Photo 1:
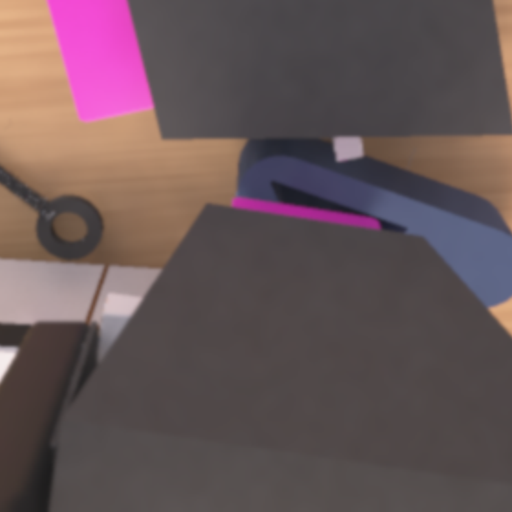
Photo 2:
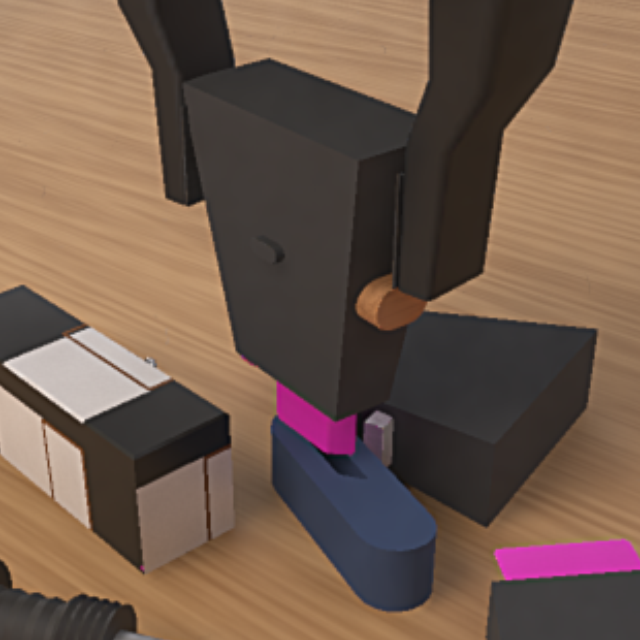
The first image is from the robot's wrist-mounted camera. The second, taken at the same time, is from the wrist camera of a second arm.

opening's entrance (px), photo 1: (335, 216)
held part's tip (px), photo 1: (303, 219)
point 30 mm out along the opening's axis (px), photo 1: (353, 302)
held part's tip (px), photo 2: (309, 431)
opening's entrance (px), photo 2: (328, 449)
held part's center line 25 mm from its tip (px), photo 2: (309, 334)
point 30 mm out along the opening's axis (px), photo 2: (329, 331)
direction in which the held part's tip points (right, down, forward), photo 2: [0.07, 0.84, 0.54]
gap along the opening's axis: 1.8 mm
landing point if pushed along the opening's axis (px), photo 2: (309, 437)
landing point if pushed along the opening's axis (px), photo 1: (302, 214)
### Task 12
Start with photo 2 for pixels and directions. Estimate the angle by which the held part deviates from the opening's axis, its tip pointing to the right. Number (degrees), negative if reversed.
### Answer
0.0
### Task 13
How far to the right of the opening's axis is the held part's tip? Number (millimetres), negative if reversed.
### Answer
-4.3
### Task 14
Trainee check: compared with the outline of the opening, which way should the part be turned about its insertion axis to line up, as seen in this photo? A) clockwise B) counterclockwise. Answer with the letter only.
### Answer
A
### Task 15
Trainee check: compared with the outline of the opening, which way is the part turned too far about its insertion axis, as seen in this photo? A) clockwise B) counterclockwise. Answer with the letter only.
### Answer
B
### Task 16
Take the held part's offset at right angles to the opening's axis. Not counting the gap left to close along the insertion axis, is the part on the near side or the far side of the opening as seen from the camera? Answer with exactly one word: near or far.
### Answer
far
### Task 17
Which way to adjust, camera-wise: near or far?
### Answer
Near.
